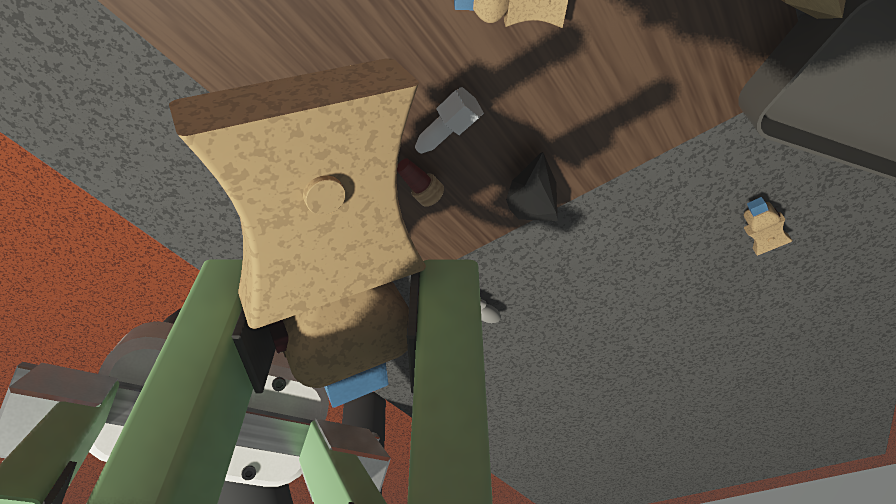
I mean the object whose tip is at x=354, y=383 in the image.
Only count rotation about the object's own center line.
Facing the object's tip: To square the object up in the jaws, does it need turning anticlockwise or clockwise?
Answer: Anticlockwise
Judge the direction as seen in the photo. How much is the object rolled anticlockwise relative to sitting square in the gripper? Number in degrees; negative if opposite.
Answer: 27
